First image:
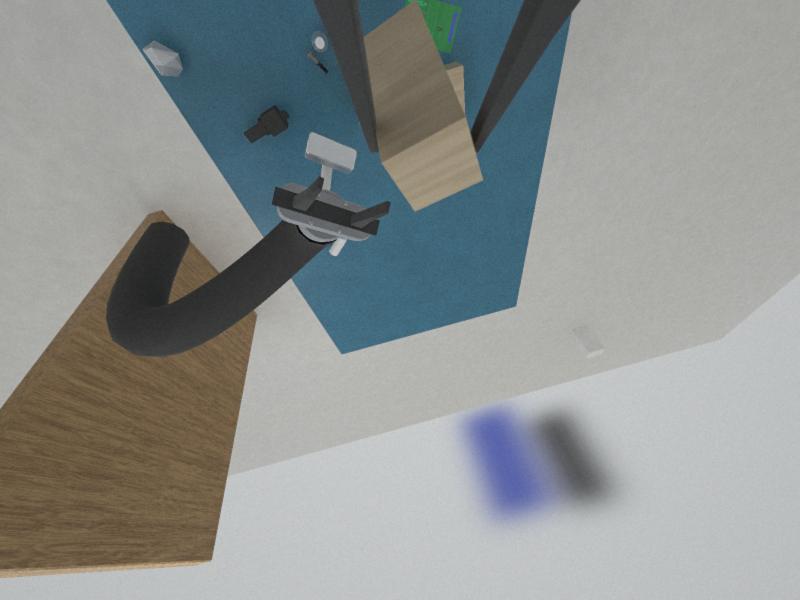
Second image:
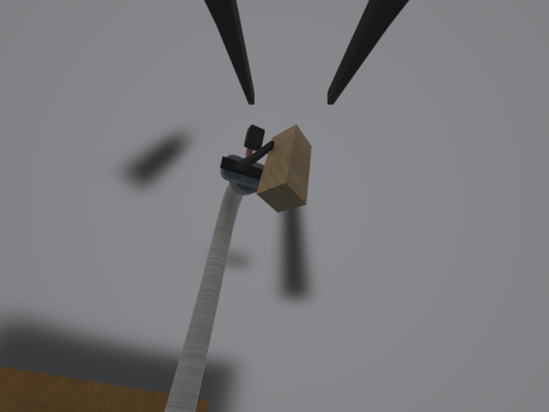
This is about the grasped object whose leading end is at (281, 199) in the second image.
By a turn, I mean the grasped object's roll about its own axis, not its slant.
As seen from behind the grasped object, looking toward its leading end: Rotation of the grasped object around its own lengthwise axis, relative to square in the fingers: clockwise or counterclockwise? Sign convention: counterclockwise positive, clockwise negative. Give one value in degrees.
25.1

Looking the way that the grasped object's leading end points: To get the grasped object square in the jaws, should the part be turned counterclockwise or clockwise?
Clockwise
